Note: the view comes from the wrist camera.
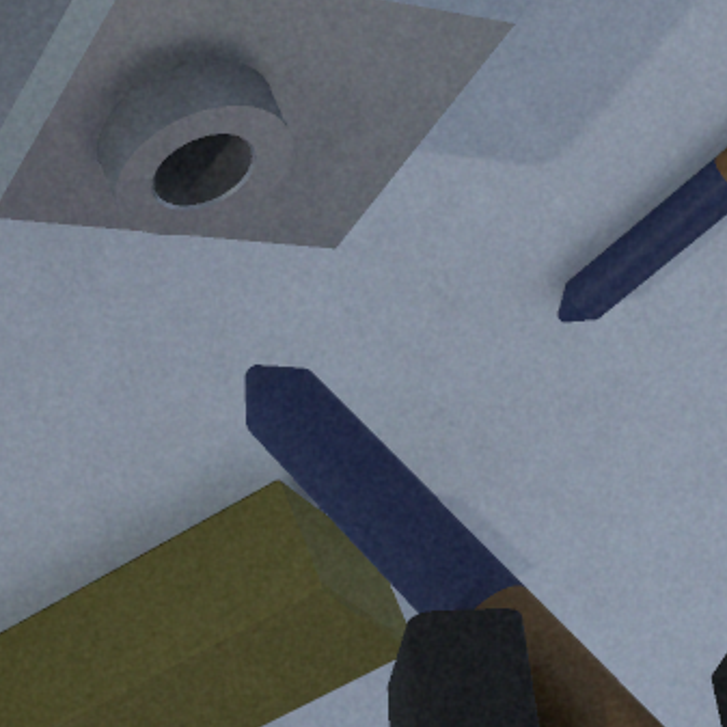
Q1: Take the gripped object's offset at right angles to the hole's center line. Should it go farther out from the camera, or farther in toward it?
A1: Farther out from the camera, 7.2 mm.

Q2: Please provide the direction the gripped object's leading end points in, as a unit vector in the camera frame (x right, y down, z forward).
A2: [-0.50, -0.64, 0.58]

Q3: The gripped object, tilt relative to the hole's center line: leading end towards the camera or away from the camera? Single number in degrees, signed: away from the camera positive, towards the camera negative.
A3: 7.6

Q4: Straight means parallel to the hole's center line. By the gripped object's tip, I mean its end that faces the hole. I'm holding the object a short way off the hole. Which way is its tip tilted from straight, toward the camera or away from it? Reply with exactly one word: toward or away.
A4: away

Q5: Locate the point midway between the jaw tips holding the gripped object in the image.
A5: (620, 647)

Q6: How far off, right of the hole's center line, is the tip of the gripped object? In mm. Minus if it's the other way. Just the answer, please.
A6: -2.1

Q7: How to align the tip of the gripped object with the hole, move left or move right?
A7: right

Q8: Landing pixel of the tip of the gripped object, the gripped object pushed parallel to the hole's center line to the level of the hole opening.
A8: (153, 128)

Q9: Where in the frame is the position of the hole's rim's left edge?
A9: (156, 194)

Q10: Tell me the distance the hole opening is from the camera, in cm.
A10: 14.0 cm

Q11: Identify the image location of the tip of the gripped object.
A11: (253, 373)

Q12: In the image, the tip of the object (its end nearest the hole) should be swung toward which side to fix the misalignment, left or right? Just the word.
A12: right

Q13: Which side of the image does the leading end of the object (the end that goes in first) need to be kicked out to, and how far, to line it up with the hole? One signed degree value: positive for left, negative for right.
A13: -17.2°

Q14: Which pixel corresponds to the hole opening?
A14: (204, 173)

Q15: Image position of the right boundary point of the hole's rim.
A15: (251, 152)

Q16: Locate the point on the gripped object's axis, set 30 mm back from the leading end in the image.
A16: (550, 682)
